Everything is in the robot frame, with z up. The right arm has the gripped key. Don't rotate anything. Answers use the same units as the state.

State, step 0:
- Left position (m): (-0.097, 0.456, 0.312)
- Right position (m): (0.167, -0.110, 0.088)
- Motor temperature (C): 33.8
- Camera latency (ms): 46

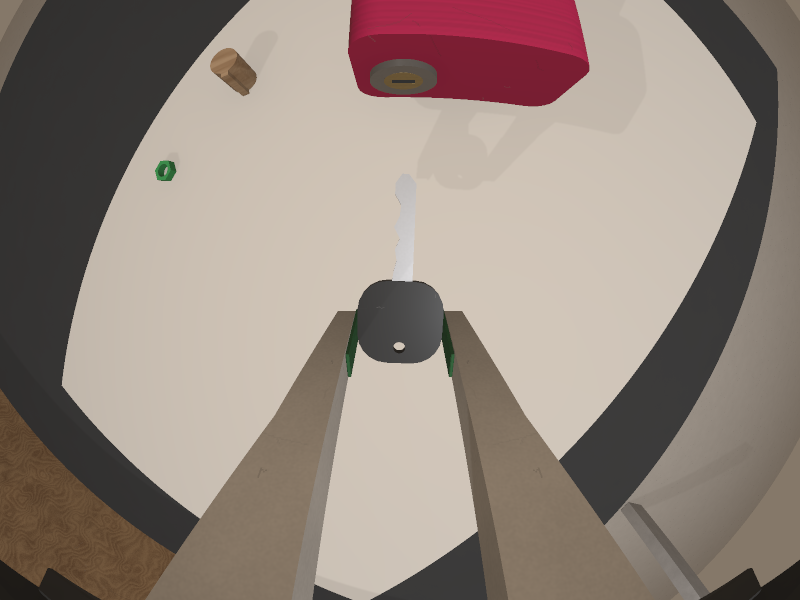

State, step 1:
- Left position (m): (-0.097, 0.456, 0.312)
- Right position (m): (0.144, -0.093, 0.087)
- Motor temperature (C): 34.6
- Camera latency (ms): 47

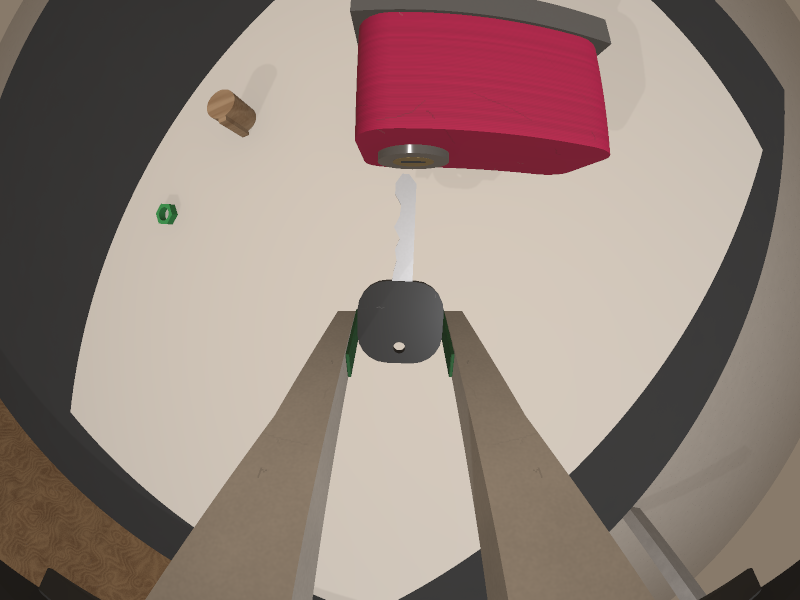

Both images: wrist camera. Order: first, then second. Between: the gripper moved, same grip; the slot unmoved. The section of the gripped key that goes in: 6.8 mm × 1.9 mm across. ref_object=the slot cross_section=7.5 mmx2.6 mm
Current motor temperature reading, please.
34.6 C
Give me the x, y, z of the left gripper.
(-0.097, 0.456, 0.312)
